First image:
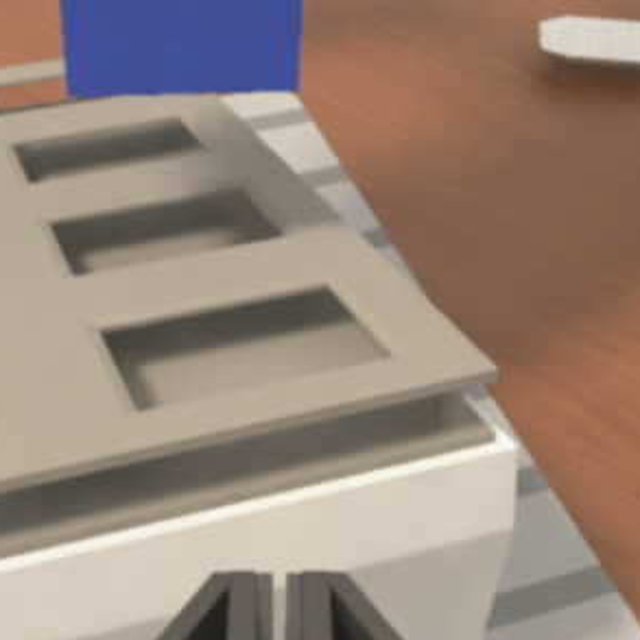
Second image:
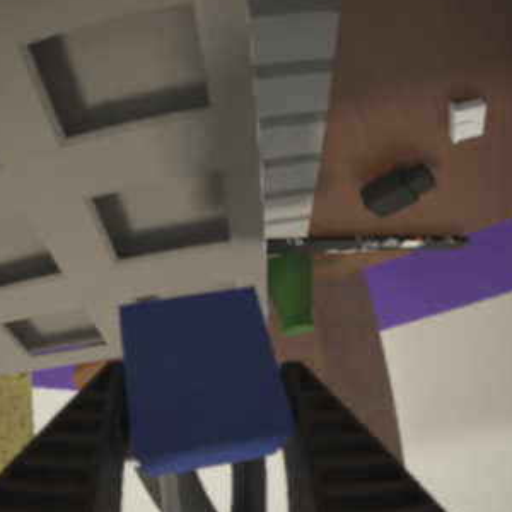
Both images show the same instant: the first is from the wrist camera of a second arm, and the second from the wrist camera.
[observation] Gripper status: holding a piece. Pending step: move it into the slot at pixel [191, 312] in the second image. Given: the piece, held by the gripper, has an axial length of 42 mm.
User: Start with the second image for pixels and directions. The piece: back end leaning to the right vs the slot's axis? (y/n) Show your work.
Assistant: Leading end at (188, 320)
30 mm back along its center line: (206, 415)
If it were straight, that would be at (196, 413)
The difference has a component of 9.9 px to the right
At about 3.76 px/mm, that's 9.9 / 3.76 = 2.6 mm
Its back end leans asin(2.6 / 30) = 5° that way, so its leading end points to the left
Final answer: yes
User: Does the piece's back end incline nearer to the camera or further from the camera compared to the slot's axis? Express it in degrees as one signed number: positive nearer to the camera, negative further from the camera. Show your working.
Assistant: If it were straight, the piece would be seen about 55° from end-on
It's seen about 59° from end-on
Its back end leans 59 - 55 = 4° further from the camera, so its leading end points nearer to the camera
Final answer: -4
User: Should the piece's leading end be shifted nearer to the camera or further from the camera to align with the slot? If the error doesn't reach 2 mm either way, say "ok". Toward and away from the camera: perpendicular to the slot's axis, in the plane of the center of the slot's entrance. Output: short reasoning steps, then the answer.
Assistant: The second image: leading end at (188, 320), slot at (191, 312)
The first image: leading end at (176, 67), slot at (239, 336)
Let g be the gap along the axis, d the offset away from the second image's camera, and s the offset to the right in the second image
s ≈ -1.5 mm
In the second image it looks 2.2 mm out along the axis: 0.81 g + 0.59 d = 2.2
In the first image it looks 46.9 mm out along the axis: 0.89 g - 0.45 d + 0.06 s = 46.9
Solving: g = 32.3 mm, d = -40.6 mm
Final answer: further
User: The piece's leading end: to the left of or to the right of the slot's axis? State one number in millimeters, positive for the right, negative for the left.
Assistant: -1.5
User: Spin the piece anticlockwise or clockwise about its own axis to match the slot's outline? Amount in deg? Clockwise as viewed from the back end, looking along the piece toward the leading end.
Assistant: 9 deg anticlockwise
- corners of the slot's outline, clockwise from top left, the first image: (96, 323), (327, 277), (393, 351), (136, 406)
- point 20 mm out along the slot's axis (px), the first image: (228, 218)
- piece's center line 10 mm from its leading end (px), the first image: (175, 6)
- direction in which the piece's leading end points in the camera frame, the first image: [-0.04, 0.79, 0.62]
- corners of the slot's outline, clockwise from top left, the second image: (135, 299), (236, 282), (241, 324), (153, 338)
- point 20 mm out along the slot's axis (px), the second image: (195, 353)
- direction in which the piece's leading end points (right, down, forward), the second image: [-0.18, -0.87, 0.46]
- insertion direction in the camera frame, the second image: [-0.09, -0.84, 0.53]
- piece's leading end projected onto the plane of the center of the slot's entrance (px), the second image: (181, 244)
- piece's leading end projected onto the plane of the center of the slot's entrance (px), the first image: (195, 242)
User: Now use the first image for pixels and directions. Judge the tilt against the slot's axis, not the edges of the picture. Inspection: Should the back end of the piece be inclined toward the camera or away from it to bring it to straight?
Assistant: The back end should be inclined 4° away from the camera.
